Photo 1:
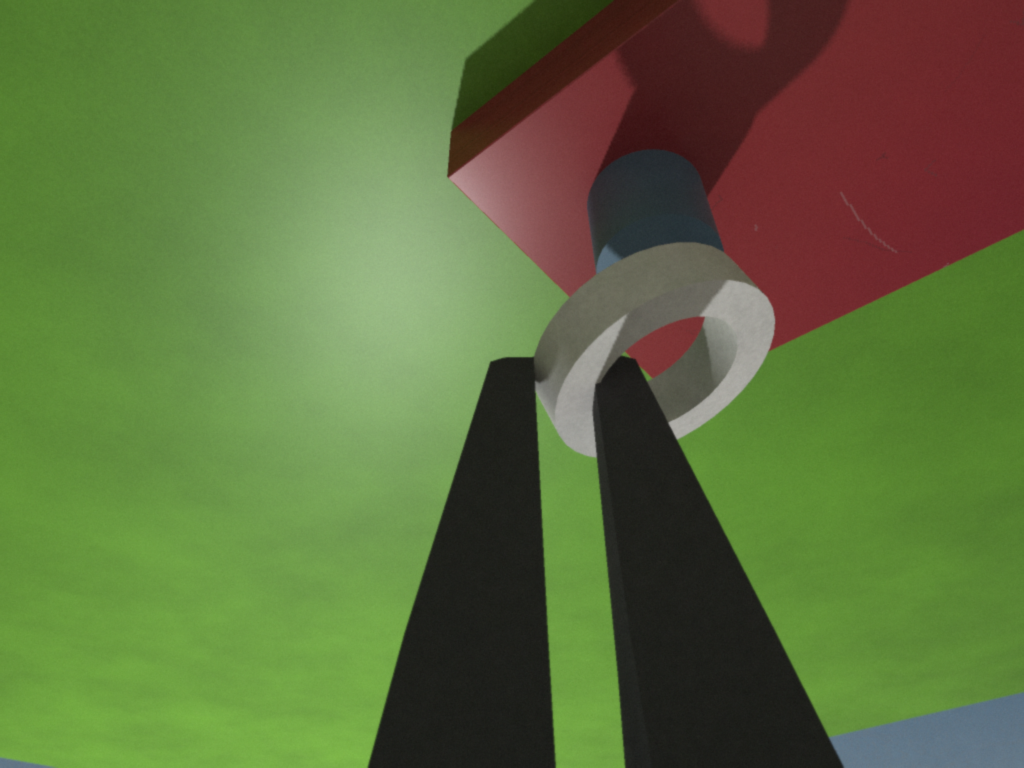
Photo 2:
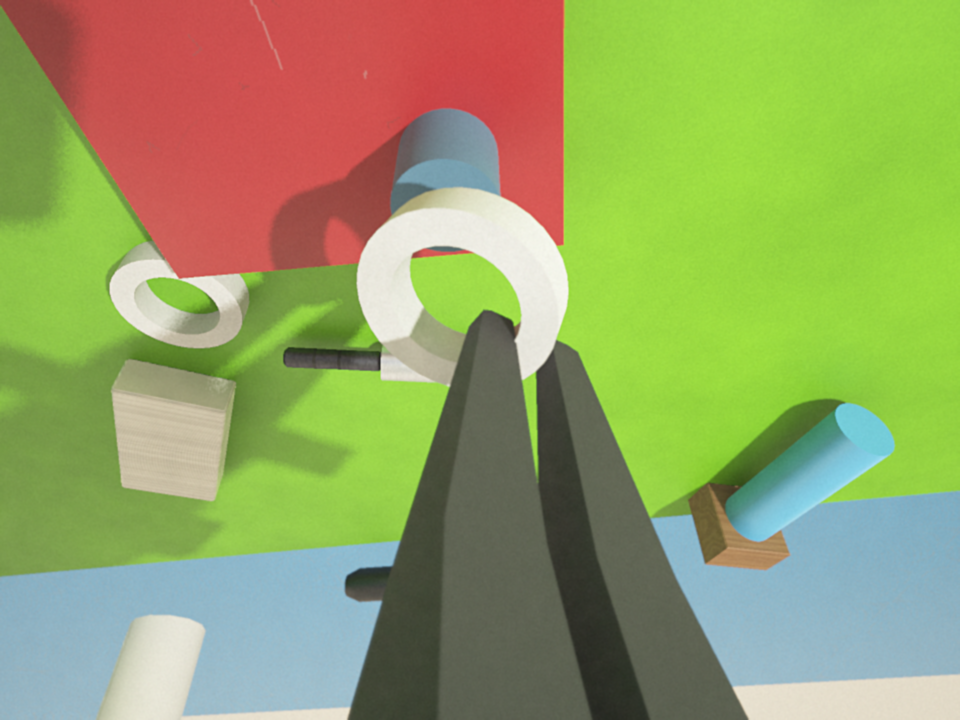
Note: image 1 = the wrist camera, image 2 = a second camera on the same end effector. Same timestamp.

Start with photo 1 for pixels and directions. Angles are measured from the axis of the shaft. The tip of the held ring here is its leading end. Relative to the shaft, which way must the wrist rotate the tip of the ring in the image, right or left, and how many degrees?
Right, 20 degrees
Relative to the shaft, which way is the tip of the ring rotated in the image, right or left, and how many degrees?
Left, 20 degrees
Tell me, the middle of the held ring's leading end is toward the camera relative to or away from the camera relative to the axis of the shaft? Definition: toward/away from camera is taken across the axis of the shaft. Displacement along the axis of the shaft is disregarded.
Toward
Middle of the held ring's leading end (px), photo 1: [638, 338]
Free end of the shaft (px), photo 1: [659, 266]
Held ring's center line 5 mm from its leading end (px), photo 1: [655, 361]
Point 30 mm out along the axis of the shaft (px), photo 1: [692, 411]
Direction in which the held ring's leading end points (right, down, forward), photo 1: [-0.36, -0.70, 0.62]
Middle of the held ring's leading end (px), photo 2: [470, 282]
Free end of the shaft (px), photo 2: [445, 208]
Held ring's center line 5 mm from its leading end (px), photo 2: [460, 297]
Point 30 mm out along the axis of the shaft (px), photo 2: [439, 326]
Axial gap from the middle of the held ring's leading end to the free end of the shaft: 17 mm
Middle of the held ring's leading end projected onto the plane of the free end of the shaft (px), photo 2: [470, 223]
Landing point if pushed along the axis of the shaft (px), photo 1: [625, 265]
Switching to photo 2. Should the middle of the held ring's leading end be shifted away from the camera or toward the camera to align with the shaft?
Toward
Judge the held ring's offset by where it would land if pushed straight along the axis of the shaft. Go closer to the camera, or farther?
Closer.
